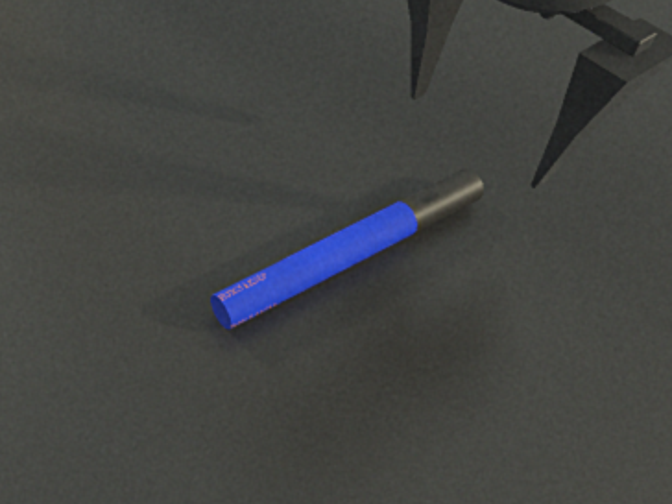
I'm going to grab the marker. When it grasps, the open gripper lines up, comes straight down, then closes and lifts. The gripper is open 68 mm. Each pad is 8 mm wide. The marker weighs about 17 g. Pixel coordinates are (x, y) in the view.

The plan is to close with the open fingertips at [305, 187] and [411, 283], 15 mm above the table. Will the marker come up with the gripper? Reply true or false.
false
